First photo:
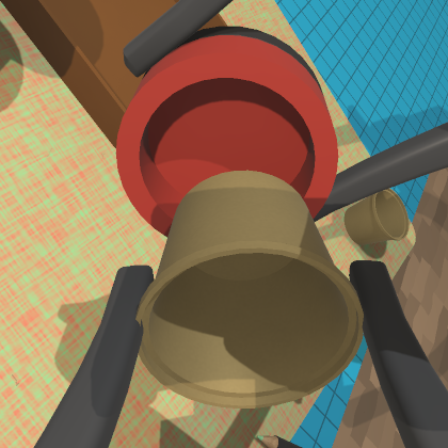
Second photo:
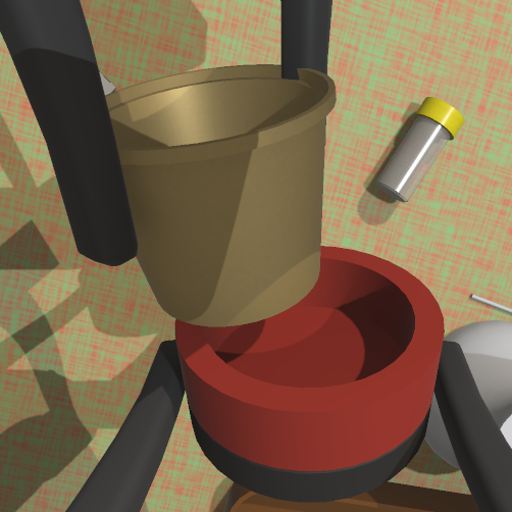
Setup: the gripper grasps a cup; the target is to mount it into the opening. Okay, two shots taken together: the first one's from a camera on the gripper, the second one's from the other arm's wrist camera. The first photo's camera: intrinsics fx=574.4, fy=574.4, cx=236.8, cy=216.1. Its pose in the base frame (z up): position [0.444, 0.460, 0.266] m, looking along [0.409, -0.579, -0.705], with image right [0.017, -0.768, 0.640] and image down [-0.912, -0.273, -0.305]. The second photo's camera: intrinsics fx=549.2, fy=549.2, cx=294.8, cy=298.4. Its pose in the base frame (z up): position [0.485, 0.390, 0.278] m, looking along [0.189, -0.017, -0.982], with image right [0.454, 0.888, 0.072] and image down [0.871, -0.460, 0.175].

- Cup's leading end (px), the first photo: (241, 229)
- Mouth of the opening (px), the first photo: (227, 163)
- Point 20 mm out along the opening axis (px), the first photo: (223, 208)
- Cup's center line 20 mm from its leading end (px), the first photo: (246, 287)
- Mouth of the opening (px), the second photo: (308, 312)
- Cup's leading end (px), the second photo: (237, 274)
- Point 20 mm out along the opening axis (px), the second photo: (308, 218)
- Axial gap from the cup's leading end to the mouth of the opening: 4.5 mm
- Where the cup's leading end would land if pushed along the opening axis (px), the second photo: (239, 293)
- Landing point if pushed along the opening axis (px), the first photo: (241, 219)
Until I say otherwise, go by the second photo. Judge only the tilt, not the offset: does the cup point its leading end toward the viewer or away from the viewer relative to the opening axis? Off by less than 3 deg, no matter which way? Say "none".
none
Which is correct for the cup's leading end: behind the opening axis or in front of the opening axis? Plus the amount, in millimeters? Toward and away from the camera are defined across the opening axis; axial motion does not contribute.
7.5 mm behind
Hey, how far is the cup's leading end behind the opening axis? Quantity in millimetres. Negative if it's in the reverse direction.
7.5
